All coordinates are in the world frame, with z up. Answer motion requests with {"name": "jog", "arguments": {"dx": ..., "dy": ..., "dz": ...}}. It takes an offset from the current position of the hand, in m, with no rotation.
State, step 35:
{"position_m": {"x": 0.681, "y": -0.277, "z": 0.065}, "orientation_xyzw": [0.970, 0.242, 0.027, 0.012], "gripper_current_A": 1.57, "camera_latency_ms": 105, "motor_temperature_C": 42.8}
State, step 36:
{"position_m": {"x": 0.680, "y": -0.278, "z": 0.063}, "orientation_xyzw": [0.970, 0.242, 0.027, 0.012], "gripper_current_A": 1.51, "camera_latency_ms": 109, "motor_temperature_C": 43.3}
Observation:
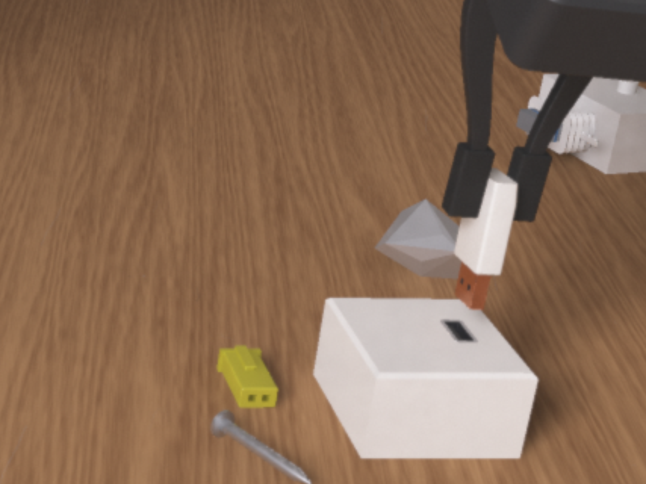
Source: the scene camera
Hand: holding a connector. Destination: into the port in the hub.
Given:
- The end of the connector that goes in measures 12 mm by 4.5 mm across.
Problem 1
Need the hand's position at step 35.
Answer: {"x": 0.681, "y": -0.277, "z": 0.065}
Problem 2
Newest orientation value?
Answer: [0.970, 0.242, 0.027, 0.012]
